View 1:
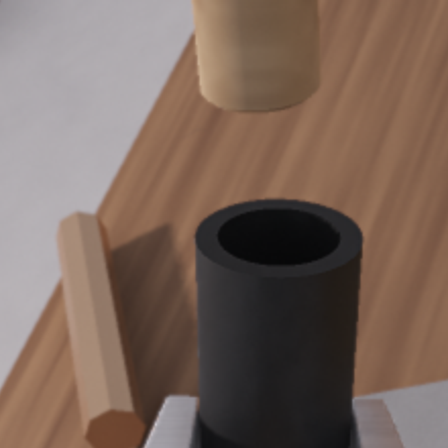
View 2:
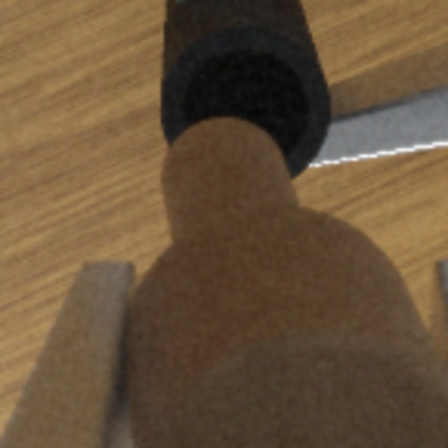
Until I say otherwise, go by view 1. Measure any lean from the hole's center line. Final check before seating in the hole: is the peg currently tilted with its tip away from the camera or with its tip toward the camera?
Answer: It is tilted with its tip 2.8° away from the camera.
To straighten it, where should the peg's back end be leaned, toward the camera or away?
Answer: It should be leaned away from the camera.
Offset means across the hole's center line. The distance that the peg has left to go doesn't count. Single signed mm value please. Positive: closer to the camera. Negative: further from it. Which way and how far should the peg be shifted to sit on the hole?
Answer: 2
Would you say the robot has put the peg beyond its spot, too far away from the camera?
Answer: Yes
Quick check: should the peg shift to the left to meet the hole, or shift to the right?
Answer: It should shift to the right.
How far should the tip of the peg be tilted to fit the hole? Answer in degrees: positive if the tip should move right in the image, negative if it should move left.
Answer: -4.1°
